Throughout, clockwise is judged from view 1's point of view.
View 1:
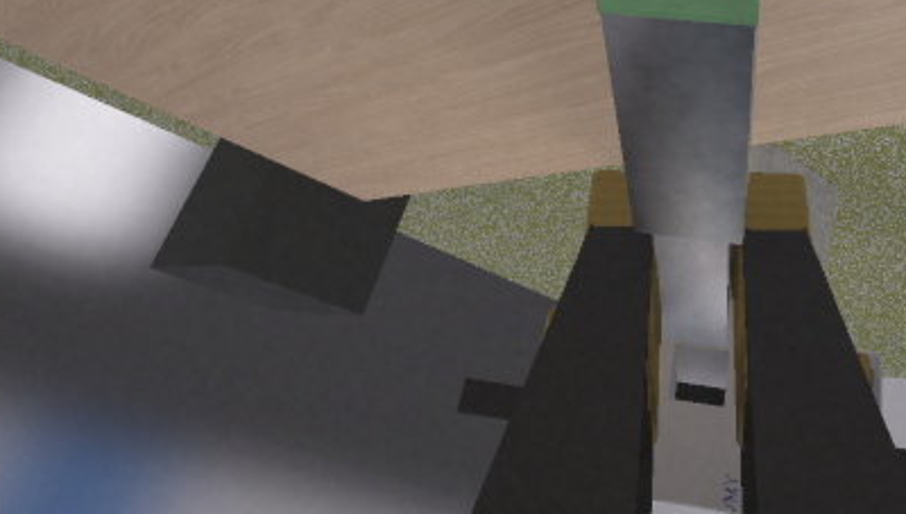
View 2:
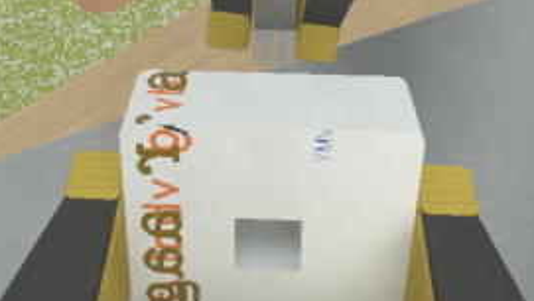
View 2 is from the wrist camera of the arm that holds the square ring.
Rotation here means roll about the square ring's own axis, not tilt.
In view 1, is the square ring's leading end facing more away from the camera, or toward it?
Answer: toward
